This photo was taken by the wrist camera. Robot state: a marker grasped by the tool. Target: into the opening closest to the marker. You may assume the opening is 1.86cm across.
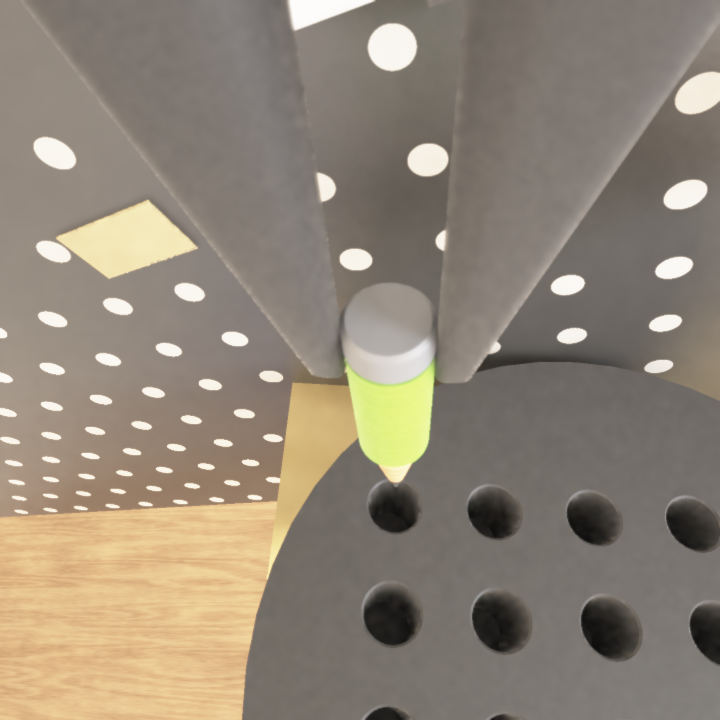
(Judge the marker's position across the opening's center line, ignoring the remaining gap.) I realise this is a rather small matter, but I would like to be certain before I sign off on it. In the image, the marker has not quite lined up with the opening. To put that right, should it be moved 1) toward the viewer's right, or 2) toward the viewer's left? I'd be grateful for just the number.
1
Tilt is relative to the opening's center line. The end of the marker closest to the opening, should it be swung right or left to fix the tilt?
It should be swung left.
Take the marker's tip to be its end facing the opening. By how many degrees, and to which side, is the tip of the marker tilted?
5.0° to the right
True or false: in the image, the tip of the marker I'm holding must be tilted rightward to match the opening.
False
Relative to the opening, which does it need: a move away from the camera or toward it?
away
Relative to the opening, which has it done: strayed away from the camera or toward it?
toward
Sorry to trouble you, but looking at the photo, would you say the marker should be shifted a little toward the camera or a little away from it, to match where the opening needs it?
away
